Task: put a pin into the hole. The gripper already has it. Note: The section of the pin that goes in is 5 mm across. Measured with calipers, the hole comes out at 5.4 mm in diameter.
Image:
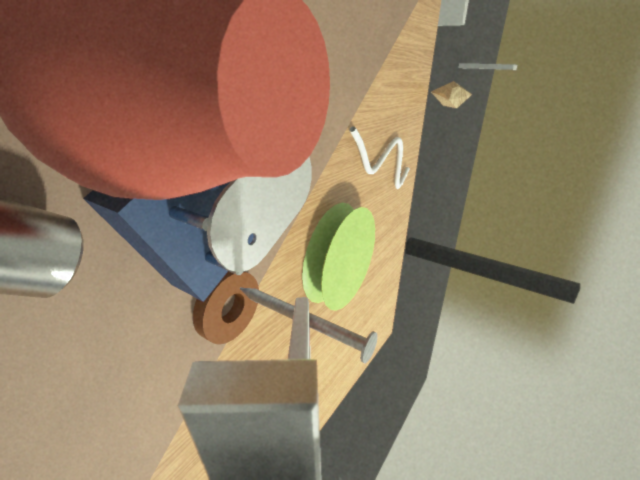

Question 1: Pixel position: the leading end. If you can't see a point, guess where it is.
[240, 288]
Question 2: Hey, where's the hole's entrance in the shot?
[252, 239]
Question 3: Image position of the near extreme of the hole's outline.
[248, 237]
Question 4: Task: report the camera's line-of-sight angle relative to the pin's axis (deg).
52 degrees
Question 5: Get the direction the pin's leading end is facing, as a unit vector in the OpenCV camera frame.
[-0.83, -0.26, 0.49]
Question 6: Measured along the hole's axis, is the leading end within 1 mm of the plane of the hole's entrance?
yes
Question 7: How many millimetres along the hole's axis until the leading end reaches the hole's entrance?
0.2 mm
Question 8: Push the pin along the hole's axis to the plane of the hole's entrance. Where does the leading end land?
[240, 288]
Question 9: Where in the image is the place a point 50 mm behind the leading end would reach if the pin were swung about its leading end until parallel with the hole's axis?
[343, 335]
